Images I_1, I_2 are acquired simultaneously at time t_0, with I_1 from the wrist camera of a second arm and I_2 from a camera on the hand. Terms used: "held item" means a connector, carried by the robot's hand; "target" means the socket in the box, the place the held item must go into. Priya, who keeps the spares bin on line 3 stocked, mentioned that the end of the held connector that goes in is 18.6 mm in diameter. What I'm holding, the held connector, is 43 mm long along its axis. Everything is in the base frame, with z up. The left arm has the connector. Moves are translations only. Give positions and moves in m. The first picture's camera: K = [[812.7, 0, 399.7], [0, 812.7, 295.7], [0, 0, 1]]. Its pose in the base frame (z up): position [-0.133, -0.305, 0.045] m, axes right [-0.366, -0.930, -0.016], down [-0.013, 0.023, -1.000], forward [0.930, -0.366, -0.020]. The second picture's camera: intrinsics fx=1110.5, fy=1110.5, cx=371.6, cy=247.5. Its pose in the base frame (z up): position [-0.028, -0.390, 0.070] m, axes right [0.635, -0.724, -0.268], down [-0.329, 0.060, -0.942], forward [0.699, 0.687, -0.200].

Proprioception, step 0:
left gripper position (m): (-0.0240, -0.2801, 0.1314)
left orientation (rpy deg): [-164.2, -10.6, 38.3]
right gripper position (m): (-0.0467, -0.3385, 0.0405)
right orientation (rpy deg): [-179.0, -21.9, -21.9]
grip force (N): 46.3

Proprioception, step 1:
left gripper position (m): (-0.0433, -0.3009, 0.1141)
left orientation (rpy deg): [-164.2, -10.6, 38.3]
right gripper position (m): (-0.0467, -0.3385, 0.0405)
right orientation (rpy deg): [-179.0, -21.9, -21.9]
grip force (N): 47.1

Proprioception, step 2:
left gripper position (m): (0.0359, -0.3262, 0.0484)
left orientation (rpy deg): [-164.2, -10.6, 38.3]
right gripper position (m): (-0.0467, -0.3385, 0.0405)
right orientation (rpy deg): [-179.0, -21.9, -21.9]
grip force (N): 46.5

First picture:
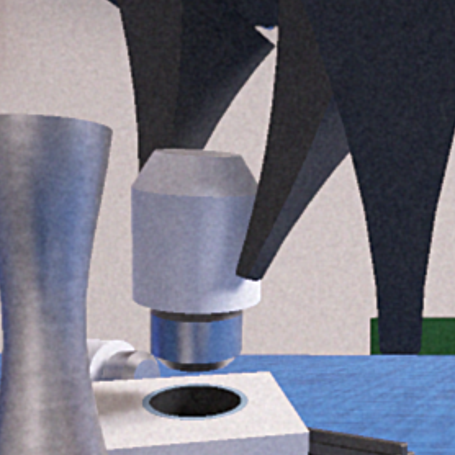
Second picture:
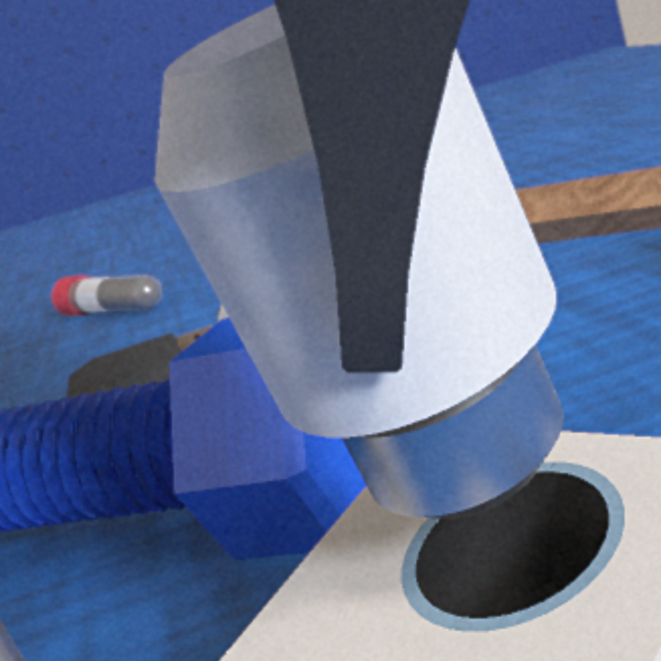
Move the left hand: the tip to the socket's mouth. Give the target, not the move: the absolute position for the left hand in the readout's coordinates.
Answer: (0.0379, -0.3262, 0.0400)
